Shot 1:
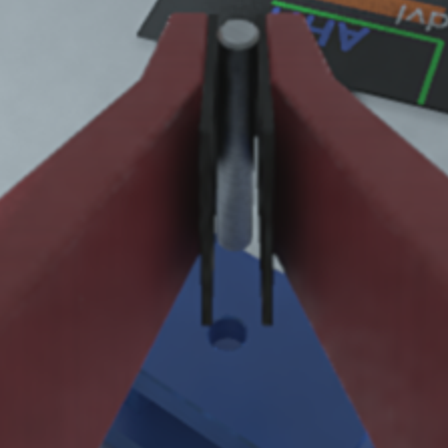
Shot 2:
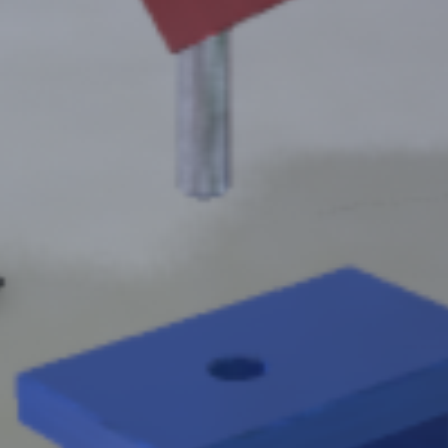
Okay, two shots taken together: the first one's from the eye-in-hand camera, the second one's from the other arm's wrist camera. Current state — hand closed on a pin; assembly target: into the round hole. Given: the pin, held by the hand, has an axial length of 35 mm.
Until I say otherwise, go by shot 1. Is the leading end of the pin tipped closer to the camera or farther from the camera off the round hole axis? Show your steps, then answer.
If it were straight, the pin would be seen about 39° from end-on
It's seen about 36° from end-on
Its tail end leans 39 - 36 = 3° closer to the camera, so its leading end points farther from the camera
So: farther
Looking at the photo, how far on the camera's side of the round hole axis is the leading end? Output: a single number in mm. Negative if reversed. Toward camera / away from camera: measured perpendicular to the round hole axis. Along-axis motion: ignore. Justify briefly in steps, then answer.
Shot 1: leading end at (234, 238), round hole at (227, 332)
Shot 2: leading end at (204, 191), round hole at (238, 367)
Let g be the gap along the axis, d the offset away from shot 1's camera, and s the offset to the right in shot 1
s ≈ 1.0 mm
In shot 1 it looks 10.8 mm out along the axis: 0.58 g + 0.81 d = 10.8
In shot 2 it looks 14.4 mm out along the axis: 0.92 g + 0.13 d + 0.38 s = 14.4
Solving: g = 14.9 mm, d = 2.7 mm
So: -2.7
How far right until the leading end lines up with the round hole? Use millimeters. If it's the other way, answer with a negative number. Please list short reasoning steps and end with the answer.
Leading end at (234, 238), round hole at (227, 332)
Gap along the axis ≈ 14.9 mm
Pushed straight in, it lands at (234, 315)
Its miss has a component of 7.6 px right
Scale that way ≈ 7.91 px/mm
Offset = 7.6 / 7.91 = 1.0 mm
So: -1.0
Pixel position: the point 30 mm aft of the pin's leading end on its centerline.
(237, 67)
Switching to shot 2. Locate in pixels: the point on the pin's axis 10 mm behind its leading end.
(204, 73)
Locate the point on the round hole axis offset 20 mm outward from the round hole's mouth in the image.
(227, 137)
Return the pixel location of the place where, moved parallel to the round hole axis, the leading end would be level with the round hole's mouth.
(212, 360)
